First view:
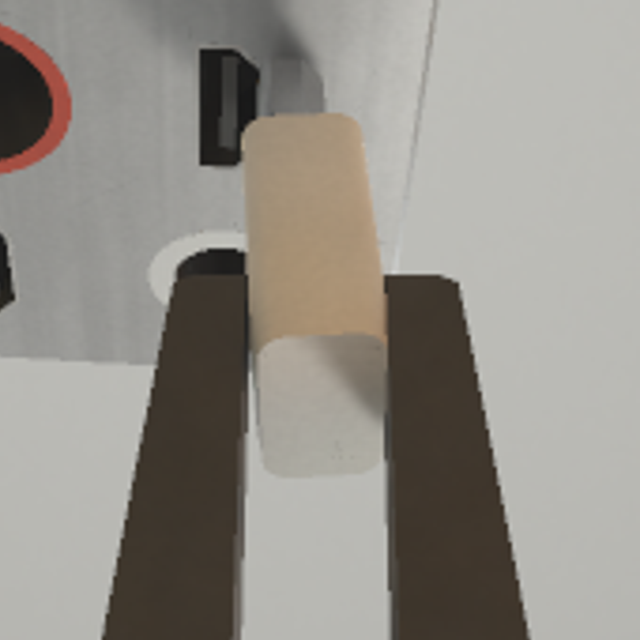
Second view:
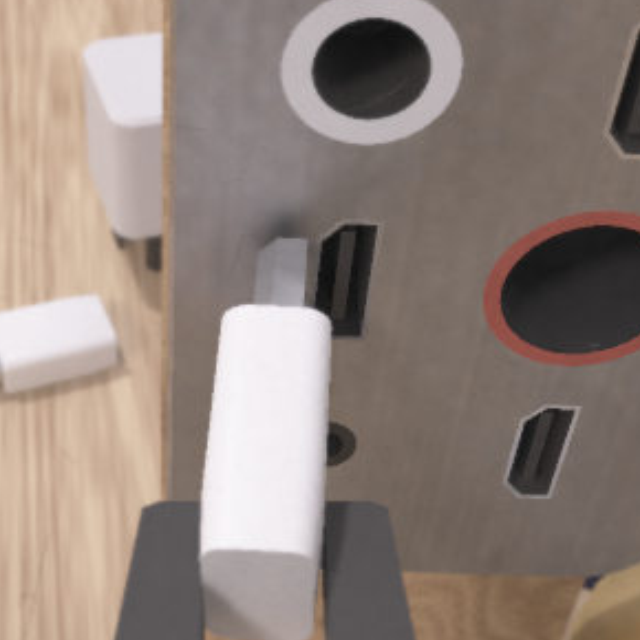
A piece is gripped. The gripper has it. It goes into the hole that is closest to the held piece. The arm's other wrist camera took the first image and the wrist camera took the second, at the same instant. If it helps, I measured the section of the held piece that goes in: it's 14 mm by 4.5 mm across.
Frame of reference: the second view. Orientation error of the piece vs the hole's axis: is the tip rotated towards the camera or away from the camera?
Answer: Towards
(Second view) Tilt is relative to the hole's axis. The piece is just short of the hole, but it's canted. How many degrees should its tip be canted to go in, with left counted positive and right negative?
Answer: +4°
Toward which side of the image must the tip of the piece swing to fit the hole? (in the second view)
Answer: Left
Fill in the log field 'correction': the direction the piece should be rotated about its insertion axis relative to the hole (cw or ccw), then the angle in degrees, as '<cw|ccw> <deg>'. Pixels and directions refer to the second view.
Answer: cw 3
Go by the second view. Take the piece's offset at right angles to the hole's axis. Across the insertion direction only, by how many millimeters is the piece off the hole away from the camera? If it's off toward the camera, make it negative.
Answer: -1 mm
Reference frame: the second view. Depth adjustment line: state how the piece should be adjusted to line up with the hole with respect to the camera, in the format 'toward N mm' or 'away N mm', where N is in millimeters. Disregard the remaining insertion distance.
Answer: away 1 mm
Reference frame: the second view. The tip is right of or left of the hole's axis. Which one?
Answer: Left
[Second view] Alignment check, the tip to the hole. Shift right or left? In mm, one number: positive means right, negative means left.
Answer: 6
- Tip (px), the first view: [296, 122]
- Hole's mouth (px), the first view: [228, 110]
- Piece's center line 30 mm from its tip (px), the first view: [320, 384]
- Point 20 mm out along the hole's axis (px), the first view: [218, 293]
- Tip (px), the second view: [282, 286]
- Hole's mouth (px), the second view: [343, 282]
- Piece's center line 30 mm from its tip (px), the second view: [260, 570]
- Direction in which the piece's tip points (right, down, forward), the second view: [0.07, -0.76, 0.65]
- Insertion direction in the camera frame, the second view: [0.00, -0.67, 0.74]
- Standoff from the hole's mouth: 1 mm
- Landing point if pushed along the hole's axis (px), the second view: [282, 279]
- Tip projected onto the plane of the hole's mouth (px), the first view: [296, 113]
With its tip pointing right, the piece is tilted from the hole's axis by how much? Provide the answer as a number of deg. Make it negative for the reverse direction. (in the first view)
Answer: -3
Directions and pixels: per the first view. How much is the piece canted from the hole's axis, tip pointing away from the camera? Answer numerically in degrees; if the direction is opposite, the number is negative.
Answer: 7
